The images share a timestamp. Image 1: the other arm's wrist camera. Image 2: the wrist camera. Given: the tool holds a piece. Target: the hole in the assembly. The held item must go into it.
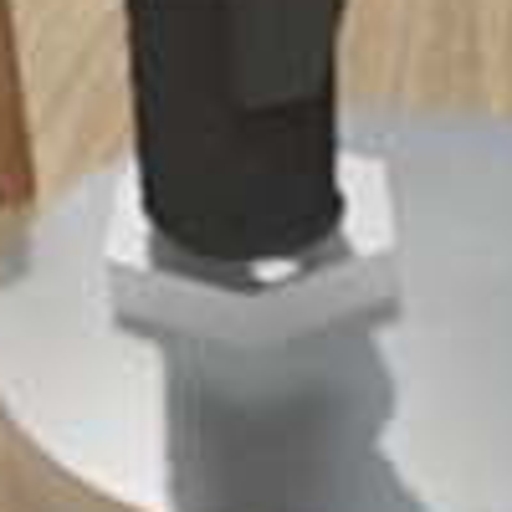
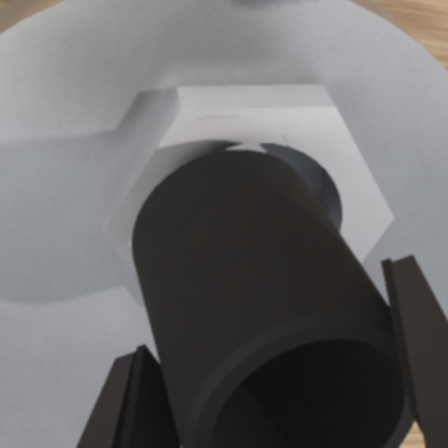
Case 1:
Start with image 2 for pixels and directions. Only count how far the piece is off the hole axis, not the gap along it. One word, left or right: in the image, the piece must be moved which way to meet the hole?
right

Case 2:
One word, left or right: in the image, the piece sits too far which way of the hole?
left

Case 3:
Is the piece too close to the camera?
Yes.

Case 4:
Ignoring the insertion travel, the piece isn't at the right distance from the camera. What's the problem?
It's too close to the camera.

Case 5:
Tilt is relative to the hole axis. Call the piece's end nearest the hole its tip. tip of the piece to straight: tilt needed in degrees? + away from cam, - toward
+2.7°

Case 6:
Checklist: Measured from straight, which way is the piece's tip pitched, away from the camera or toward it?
The tip is pitched 2.7° toward the camera.

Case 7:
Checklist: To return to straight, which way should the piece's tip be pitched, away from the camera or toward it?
The tip should be pitched 2.7° away from the camera.

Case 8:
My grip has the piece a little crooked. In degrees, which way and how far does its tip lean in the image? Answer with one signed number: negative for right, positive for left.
6.7°

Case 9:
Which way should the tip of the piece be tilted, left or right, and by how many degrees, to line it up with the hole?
Right, 6.7 degrees

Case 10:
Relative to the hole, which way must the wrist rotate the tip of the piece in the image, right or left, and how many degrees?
Right, 6.7 degrees
